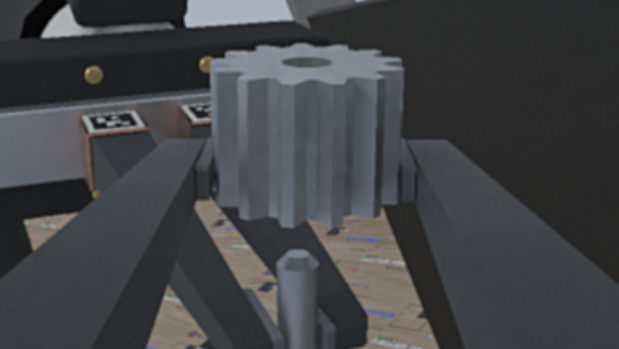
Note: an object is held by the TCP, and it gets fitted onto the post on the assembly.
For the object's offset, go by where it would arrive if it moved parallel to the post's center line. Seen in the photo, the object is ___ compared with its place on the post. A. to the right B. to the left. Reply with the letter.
A
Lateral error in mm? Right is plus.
1.3 mm
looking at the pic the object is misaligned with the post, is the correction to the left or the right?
to the left
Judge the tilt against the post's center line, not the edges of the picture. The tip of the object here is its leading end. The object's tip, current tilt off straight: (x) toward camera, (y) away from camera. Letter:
y
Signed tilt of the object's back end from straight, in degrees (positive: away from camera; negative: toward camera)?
-2°
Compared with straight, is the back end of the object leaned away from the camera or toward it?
Toward the camera
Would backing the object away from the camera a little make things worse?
No
